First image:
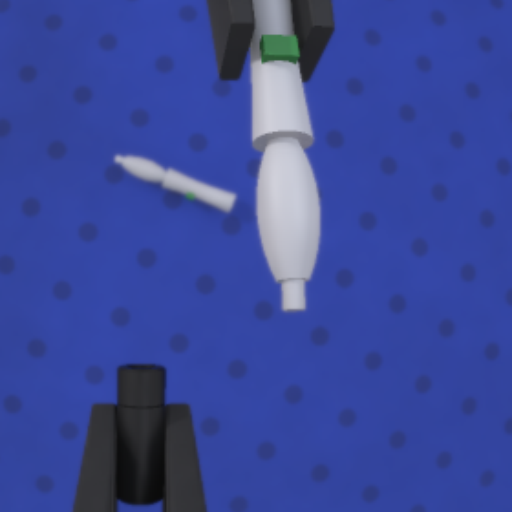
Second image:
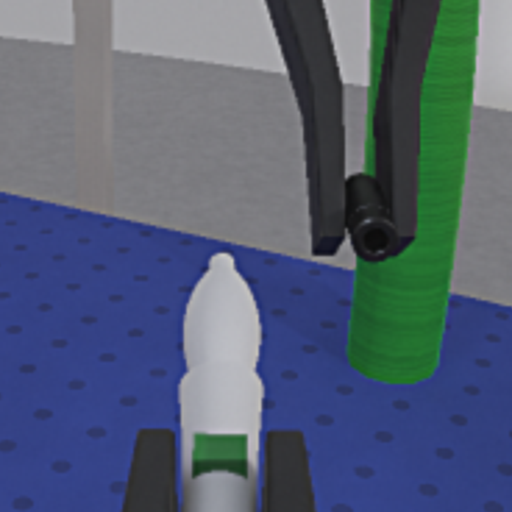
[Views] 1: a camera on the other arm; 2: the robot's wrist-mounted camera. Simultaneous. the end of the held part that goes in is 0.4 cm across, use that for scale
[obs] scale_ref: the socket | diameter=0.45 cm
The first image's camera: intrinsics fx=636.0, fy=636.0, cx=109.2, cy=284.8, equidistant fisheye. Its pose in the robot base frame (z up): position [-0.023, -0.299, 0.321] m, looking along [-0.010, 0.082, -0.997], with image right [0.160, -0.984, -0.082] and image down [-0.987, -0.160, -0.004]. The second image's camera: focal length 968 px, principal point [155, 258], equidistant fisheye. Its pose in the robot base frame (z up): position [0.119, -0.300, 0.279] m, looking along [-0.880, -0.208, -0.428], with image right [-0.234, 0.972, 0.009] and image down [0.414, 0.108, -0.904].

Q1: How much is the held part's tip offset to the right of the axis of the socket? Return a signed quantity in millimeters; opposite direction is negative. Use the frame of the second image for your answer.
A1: -26.2

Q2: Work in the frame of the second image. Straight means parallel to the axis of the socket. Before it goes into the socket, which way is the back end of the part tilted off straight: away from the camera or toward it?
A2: The back end is tilted 10° away from the camera.

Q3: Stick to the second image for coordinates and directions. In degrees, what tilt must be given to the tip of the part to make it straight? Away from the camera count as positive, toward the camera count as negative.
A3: +10°
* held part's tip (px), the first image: [294, 310]
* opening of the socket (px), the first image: [141, 366]
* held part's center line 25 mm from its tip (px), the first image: [285, 173]
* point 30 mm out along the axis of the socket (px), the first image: [141, 192]
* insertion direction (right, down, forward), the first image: [0.00, 1.00, 0.01]
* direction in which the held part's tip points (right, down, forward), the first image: [0.00, 0.99, -0.17]
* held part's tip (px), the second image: [222, 262]
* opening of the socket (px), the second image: [375, 241]
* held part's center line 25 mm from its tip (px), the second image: [221, 362]
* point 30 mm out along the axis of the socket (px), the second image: [401, 323]
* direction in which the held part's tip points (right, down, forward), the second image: [0.06, -0.57, 0.82]
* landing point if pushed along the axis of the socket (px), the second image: [223, 239]
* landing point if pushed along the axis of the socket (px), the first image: [293, 365]
